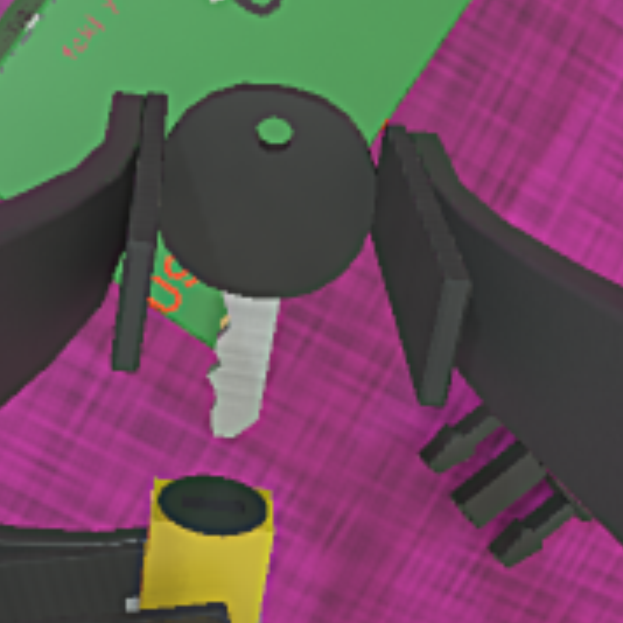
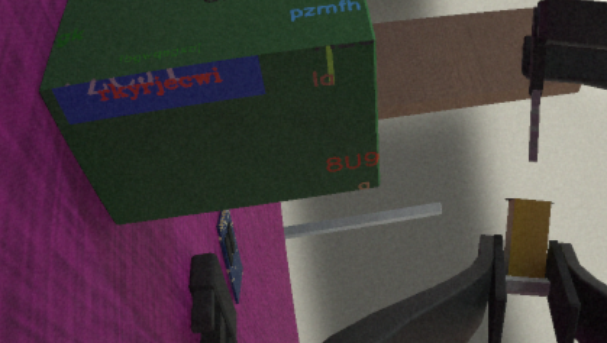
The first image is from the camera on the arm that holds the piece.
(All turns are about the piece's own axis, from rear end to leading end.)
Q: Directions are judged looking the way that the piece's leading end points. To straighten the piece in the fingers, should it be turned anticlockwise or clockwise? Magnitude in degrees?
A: anticlockwise, 6°
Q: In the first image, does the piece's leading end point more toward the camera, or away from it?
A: away
